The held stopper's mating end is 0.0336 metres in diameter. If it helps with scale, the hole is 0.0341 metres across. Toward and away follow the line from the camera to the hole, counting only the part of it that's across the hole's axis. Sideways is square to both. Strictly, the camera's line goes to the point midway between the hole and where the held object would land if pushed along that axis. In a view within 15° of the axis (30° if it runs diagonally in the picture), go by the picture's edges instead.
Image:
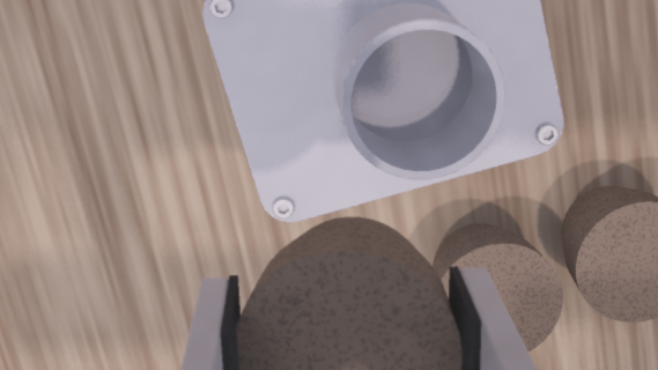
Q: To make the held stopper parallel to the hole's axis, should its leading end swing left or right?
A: left
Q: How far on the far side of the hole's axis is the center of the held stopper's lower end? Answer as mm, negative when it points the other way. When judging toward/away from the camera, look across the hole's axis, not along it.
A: +13
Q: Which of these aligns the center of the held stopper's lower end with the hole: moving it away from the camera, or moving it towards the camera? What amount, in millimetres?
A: towards, 13 mm
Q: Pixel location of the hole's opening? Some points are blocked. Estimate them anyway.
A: [424, 102]
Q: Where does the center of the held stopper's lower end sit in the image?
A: [353, 283]
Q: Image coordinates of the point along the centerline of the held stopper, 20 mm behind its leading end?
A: [348, 341]
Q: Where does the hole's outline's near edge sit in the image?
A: [398, 35]
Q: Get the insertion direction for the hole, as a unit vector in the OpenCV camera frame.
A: [-0.05, -0.27, 0.96]
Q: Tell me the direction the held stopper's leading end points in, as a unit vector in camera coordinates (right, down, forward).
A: [0.09, -0.28, 0.96]
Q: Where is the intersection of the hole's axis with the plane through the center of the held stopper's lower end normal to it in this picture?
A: [470, 166]
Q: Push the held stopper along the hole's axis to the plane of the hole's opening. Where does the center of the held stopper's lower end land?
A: [334, 193]
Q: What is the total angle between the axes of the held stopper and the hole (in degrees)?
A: 8°
